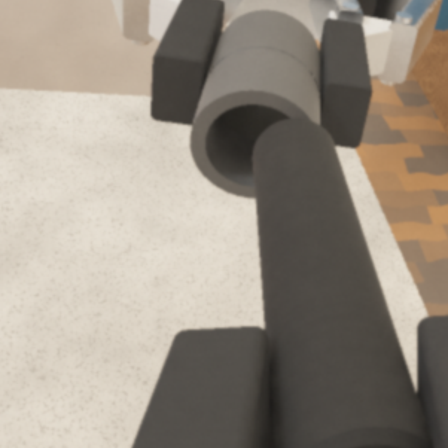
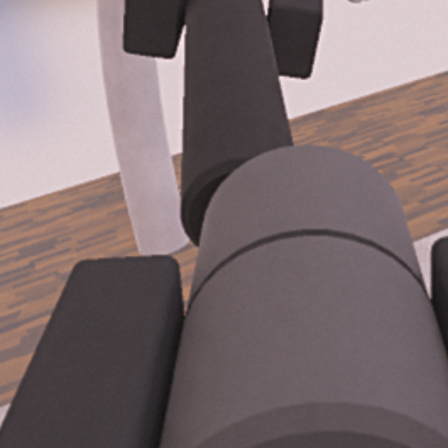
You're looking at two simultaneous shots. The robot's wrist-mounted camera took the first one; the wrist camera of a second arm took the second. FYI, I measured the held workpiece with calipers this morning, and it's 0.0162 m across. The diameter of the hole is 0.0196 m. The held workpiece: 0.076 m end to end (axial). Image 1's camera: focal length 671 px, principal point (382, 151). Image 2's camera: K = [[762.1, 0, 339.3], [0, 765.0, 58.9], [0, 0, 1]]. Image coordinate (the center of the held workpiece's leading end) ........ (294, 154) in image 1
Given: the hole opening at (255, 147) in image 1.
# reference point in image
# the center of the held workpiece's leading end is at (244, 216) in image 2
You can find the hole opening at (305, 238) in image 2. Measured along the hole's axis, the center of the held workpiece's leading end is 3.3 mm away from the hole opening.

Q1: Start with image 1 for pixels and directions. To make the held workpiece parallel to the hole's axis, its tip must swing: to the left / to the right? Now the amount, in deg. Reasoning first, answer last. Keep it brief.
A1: Tip at (294, 154)
50 mm back along its center line: (327, 320)
If it were straight, that would be at (282, 359)
The difference has a component of 39.1 px to the right
At about 7.63 px/mm, that's 39.1 / 7.63 = 5.1 mm
Its back end leans asin(5.1 / 50) = 6° that way, so its tip points to the left
Answer: right, 6°
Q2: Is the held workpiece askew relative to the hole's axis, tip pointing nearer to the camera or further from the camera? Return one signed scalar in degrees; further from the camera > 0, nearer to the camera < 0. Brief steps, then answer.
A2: If it were straight, the held workpiece would be seen about 33° from end-on
It's seen about 26° from end-on
Its back end leans 33 - 26 = 7° nearer to the camera, so its tip points further from the camera
Answer: 7
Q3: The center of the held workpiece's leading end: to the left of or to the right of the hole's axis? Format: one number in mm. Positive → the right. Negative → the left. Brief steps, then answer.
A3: Tip at (294, 154), hole at (255, 147)
Gap along the axis ≈ 3.3 mm
Pushed straight in, it lands at (294, 145)
Its miss has a component of 39.1 px to the right
Scale that way ≈ 5.09 px/mm
Offset = 39.1 / 5.09 = 7.7 mm
Answer: 7.7
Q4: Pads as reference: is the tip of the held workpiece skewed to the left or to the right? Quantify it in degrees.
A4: left, 7°
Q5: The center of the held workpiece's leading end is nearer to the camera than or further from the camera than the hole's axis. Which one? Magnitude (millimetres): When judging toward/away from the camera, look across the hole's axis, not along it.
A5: nearer, 1.5 mm
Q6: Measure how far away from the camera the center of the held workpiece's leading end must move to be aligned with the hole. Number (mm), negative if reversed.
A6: 1.5
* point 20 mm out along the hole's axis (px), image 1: (246, 209)
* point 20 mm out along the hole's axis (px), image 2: (301, 167)
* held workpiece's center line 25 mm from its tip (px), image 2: (235, 117)
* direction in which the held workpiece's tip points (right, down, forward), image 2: [0.17, 0.44, -0.88]
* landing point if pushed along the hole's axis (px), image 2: (243, 229)
